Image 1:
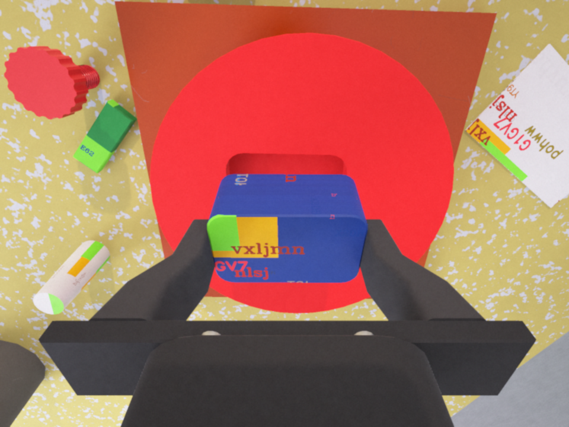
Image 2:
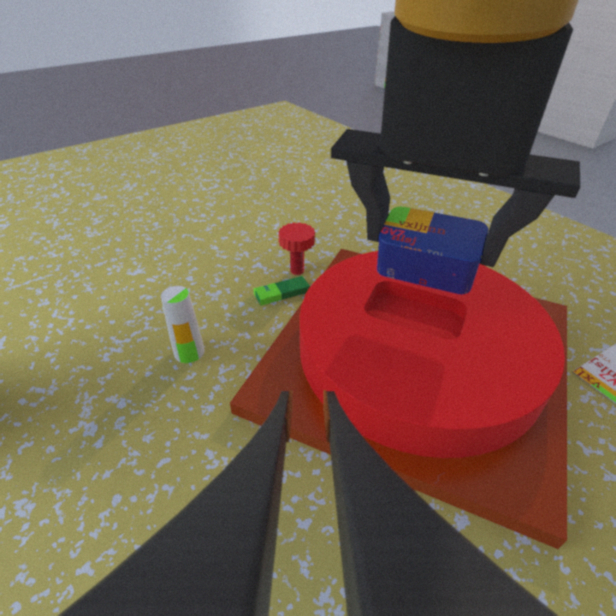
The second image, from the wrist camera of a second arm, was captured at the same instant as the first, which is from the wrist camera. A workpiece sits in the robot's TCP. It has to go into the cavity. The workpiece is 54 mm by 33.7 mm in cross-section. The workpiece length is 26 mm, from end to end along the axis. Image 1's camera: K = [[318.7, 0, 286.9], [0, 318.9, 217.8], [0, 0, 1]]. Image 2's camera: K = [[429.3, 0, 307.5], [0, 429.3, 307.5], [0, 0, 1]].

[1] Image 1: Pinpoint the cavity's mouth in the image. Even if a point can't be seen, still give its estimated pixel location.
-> (286, 191)
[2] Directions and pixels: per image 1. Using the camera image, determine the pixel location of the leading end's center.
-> (287, 208)
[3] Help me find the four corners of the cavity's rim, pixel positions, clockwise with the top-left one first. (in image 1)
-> (224, 152), (349, 155), (340, 226), (229, 224)
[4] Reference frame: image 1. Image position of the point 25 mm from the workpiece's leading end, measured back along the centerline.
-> (287, 250)
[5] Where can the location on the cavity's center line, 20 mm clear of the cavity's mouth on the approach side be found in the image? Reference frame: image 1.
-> (286, 209)
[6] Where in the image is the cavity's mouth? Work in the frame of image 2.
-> (415, 307)
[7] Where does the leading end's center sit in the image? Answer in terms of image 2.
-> (426, 266)
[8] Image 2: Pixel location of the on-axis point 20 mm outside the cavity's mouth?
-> (421, 282)
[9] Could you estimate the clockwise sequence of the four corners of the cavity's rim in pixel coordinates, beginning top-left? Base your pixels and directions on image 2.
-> (379, 278), (469, 302), (458, 342), (360, 313)
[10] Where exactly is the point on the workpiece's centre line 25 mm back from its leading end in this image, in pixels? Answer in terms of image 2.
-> (433, 233)
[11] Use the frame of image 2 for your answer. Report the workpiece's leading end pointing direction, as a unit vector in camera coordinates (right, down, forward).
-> [0.07, 0.64, 0.77]
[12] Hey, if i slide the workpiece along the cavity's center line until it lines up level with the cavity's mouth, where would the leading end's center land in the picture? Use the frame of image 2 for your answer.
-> (418, 303)
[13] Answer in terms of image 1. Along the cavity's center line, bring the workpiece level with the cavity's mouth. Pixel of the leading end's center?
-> (287, 182)
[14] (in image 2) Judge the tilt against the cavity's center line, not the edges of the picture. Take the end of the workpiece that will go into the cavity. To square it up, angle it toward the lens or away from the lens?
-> Toward the lens
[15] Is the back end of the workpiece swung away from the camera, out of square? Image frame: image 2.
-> No
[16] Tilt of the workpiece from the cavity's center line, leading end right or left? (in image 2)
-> right
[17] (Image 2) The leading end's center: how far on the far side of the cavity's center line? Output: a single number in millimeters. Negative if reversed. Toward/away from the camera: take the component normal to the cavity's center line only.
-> +5
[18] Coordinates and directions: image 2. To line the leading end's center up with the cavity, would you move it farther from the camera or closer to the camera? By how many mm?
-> closer, 5 mm
